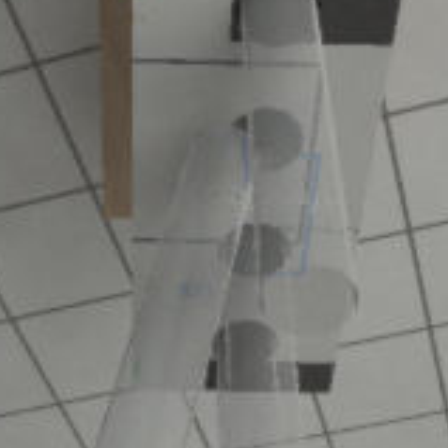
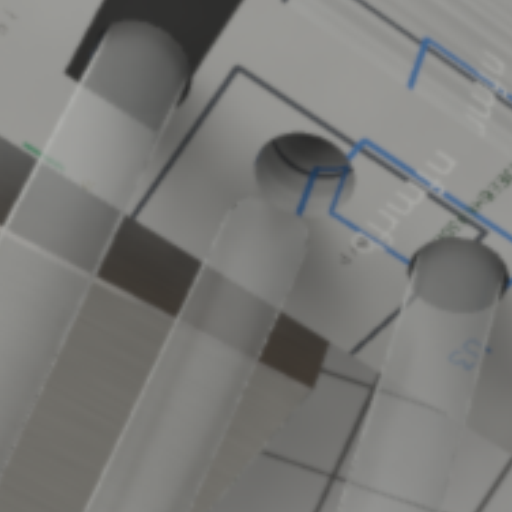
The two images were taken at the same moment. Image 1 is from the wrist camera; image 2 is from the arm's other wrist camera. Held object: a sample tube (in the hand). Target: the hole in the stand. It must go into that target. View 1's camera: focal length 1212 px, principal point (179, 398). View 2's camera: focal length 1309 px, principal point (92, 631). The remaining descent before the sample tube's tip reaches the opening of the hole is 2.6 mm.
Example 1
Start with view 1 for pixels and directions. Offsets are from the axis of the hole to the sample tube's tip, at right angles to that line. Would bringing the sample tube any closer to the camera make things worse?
Yes
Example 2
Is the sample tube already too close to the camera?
Yes
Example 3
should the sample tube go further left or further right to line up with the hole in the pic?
further right
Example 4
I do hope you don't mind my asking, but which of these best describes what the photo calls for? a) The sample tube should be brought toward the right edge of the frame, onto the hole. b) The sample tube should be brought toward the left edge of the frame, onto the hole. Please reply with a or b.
a
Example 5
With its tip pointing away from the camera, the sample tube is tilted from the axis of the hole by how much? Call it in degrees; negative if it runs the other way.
1
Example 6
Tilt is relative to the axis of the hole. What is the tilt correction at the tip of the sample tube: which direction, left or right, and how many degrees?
Left, 11°
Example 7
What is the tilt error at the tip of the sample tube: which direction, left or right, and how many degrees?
Right, 11°
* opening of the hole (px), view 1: (265, 140)
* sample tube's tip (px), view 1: (225, 151)
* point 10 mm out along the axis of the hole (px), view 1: (268, 189)
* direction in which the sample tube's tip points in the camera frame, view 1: [0.19, -0.72, 0.66]
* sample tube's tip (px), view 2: (270, 225)
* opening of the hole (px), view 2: (304, 176)
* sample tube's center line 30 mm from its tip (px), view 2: (153, 475)
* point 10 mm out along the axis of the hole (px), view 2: (277, 246)
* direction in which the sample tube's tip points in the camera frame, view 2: [0.40, -0.87, 0.28]
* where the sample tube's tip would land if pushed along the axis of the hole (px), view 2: (277, 207)
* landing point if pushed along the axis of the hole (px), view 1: (225, 139)
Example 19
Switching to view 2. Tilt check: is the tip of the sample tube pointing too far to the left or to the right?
right
